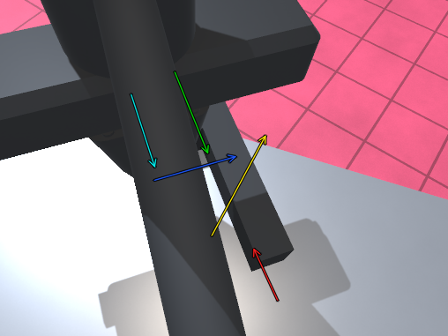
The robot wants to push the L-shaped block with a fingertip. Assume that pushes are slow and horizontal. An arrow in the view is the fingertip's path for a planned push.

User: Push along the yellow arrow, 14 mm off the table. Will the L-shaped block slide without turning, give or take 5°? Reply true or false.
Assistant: false
